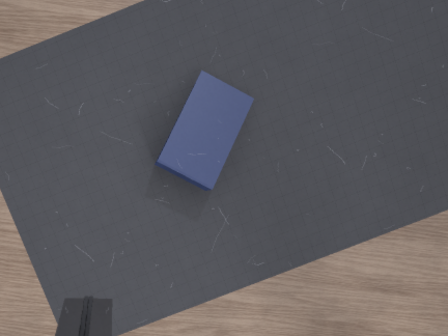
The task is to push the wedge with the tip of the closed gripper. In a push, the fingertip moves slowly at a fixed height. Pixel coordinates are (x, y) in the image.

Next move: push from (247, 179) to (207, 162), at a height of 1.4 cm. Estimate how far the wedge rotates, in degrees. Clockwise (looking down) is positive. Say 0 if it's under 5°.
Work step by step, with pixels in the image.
In the image, it goes mostly left.
The center of mass is at (199, 142).
The push's line passes below the center of mass.
Pushing left, below the center of mass, turns it clockwise.
Answer: 16
